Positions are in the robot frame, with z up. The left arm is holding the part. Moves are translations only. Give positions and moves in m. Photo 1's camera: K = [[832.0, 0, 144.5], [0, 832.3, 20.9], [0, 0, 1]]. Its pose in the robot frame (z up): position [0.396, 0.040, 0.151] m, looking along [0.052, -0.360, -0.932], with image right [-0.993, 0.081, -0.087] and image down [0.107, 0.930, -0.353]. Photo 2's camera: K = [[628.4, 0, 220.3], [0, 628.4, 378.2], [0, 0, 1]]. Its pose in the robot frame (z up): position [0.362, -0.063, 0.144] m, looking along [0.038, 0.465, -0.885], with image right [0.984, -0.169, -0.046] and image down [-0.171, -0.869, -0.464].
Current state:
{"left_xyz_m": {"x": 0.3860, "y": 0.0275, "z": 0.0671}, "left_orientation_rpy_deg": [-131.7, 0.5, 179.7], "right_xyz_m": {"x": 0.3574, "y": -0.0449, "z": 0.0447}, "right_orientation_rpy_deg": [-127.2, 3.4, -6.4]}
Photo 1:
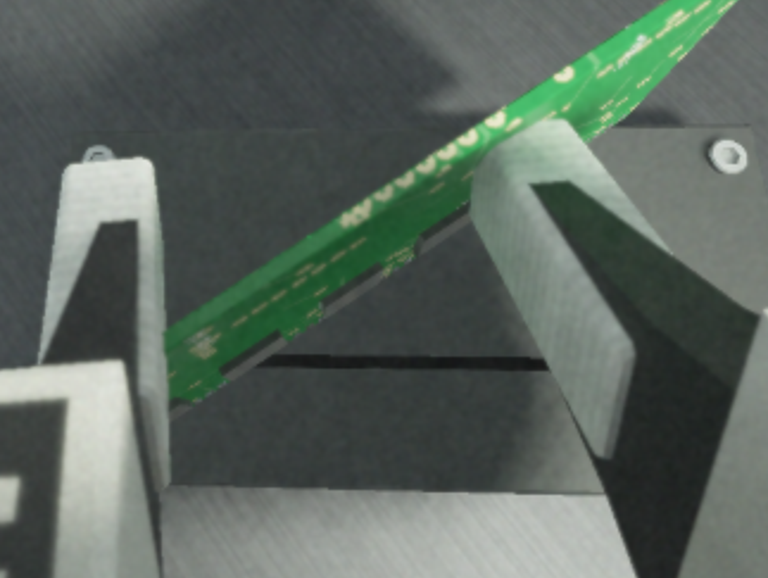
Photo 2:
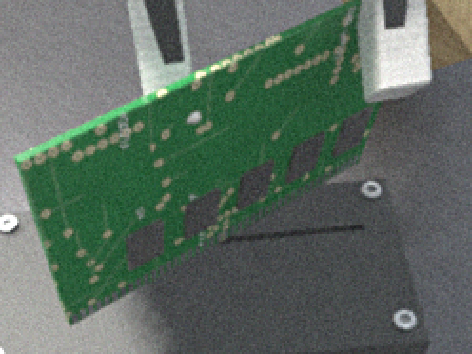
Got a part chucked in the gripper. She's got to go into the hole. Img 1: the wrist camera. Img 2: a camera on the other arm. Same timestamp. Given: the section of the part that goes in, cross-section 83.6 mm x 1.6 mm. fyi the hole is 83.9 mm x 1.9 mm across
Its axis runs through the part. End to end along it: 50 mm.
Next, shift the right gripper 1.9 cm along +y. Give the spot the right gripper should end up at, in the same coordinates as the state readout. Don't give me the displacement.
{"x": 0.3574, "y": -0.0259, "z": 0.0447}
